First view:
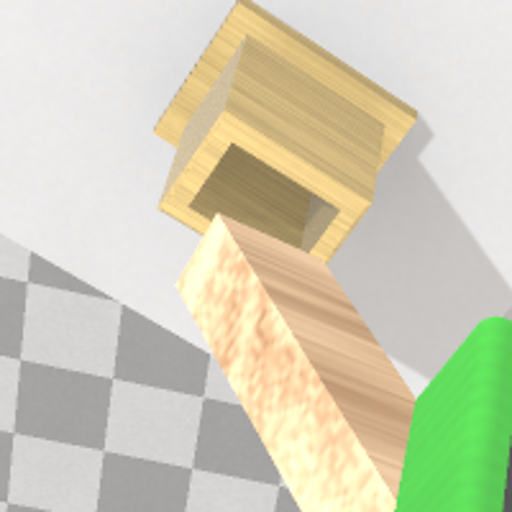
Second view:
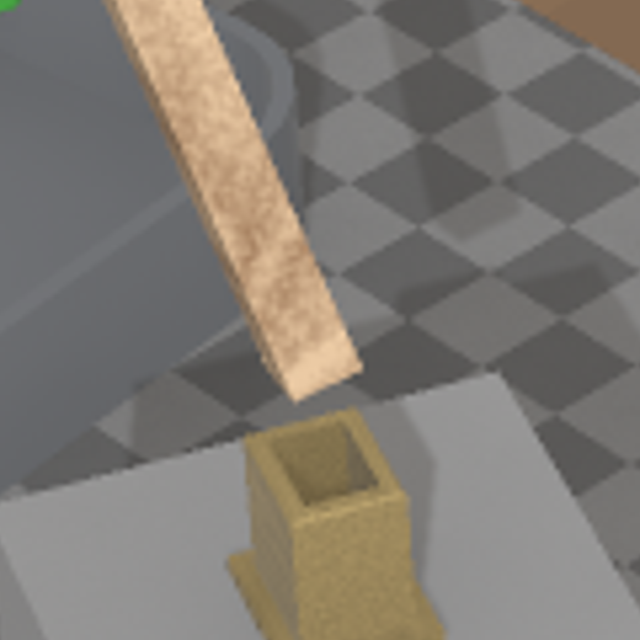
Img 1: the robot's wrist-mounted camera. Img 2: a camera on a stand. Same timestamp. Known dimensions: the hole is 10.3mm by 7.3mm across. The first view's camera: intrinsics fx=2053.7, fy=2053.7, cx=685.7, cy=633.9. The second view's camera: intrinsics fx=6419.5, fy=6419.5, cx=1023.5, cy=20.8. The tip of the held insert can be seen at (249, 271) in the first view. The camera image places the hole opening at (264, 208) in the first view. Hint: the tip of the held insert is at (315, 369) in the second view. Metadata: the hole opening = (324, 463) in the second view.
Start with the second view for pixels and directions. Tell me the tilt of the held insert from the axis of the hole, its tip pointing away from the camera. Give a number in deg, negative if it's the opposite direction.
-15
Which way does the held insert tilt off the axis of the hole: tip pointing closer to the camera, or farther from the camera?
Closer
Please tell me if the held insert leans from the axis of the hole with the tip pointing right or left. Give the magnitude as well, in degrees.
18 degrees right
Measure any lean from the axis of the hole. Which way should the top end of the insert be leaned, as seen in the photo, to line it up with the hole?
Right
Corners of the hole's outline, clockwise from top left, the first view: (232, 142), (340, 210), (295, 272), (187, 206)
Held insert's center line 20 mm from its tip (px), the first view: (329, 401)
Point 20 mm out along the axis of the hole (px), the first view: (233, 333)
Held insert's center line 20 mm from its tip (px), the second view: (230, 178)
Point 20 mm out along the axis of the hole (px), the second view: (310, 288)
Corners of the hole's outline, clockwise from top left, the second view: (268, 440), (344, 420), (380, 486), (304, 506)
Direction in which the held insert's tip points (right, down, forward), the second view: [0.34, 0.87, 0.36]
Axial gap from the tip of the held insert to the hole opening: 10.9 mm
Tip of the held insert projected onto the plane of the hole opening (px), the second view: (322, 463)
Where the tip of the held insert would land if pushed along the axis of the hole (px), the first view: (265, 207)
